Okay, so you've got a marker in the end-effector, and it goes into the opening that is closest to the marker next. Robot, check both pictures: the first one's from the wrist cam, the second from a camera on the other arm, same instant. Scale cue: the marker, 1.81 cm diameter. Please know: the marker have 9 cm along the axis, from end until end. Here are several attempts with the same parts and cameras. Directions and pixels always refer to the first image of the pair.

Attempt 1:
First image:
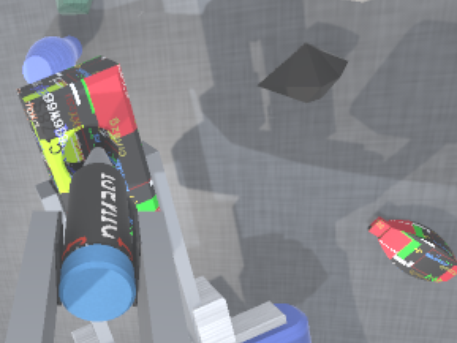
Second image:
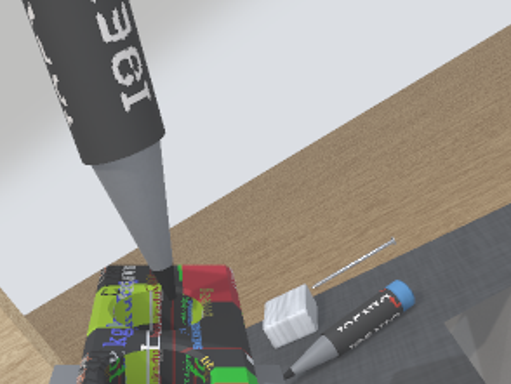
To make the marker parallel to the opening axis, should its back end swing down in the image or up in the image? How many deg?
up, 7 degrees
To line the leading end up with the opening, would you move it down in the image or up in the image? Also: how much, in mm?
down, 4.3 mm
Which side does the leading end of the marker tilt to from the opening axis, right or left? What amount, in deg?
right, 15 degrees

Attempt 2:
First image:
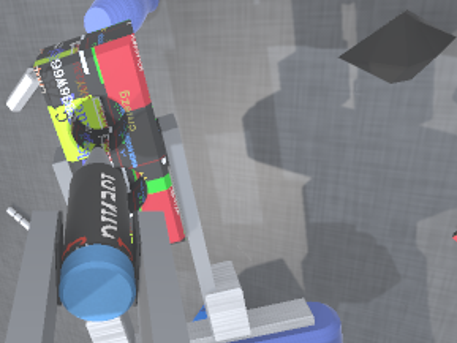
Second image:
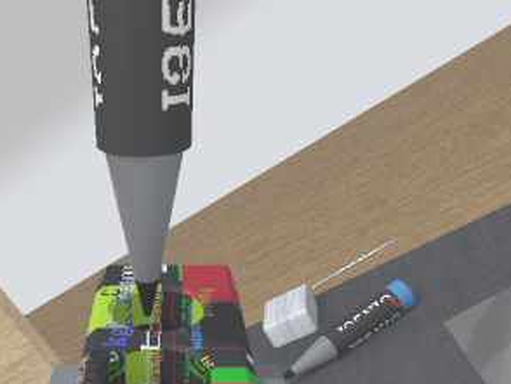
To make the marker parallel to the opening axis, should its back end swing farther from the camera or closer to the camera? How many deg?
0 degrees
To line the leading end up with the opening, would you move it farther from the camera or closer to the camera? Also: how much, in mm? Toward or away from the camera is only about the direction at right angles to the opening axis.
closer, 6.3 mm
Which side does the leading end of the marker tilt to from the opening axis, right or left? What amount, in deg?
0 degrees
